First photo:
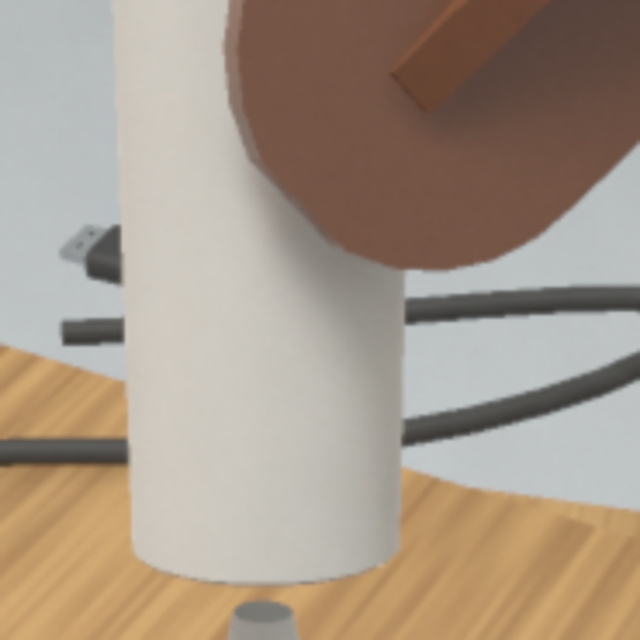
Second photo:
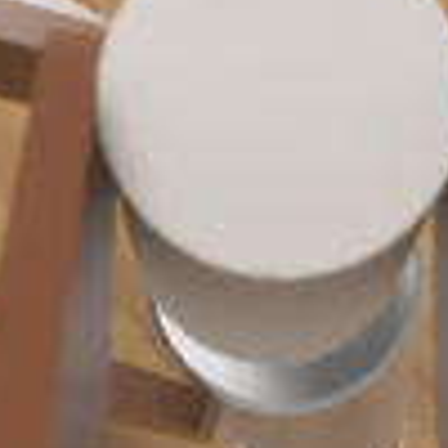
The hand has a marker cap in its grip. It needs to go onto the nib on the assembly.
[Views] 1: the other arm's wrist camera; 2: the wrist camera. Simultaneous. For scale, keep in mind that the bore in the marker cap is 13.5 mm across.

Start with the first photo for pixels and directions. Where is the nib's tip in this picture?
(263, 611)
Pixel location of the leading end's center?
(266, 547)
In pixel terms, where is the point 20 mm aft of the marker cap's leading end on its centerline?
(263, 223)
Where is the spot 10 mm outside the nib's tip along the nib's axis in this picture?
(264, 462)
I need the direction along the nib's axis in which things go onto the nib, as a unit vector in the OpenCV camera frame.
[0.00, 0.90, 0.44]
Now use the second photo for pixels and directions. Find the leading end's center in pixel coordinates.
(270, 225)
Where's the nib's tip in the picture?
(273, 233)
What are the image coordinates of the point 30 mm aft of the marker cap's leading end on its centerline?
(278, 128)
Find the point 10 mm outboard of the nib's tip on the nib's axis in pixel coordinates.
(265, 206)
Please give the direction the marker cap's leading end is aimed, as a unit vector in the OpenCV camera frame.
[0.00, 0.30, 0.95]
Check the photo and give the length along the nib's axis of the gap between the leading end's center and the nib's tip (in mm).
4.4 mm
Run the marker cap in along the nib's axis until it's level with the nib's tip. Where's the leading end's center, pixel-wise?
(273, 236)
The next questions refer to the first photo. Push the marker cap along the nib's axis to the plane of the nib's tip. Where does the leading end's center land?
(265, 611)
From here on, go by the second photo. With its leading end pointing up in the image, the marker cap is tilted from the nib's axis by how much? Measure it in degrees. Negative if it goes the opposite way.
0
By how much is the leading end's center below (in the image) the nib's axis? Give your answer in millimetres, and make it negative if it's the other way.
0.2
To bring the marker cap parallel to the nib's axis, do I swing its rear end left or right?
Left
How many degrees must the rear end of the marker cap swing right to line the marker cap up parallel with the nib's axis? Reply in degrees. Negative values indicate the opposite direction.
-3
